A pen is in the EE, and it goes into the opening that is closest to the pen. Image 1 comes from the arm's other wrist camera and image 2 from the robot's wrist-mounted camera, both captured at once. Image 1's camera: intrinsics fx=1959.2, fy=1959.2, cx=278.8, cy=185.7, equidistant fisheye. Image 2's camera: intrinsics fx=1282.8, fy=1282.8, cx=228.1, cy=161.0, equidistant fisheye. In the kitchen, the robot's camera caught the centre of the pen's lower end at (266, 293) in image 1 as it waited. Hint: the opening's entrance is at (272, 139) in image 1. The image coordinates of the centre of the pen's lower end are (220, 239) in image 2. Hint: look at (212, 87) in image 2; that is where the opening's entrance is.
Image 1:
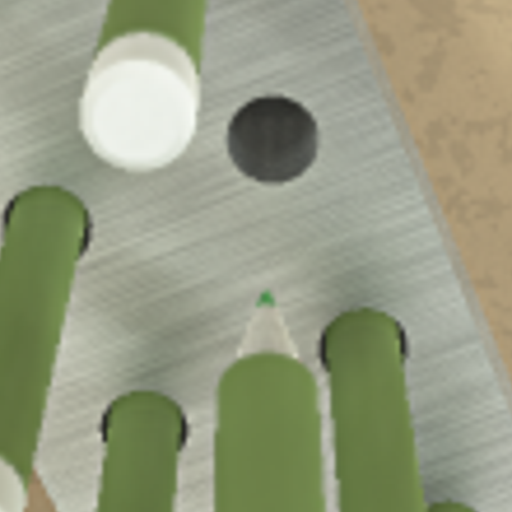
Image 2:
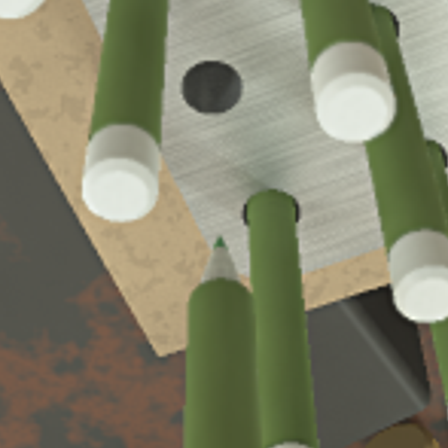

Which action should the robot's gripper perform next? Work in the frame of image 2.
Swing the pen's tail end 6° to the far side, pivoting on its leading end. Move the pen 1 mm left. Then guide it straight in.
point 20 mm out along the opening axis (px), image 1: (274, 207)
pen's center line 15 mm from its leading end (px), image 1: (267, 386)
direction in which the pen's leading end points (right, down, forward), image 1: [-0.01, -0.45, 0.89]
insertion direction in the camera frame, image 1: [-0.01, -0.35, 0.94]
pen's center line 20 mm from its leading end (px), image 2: (221, 322)
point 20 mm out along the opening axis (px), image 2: (212, 154)
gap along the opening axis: 41 mm
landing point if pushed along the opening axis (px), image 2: (217, 87)
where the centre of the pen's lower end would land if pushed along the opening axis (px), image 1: (264, 139)
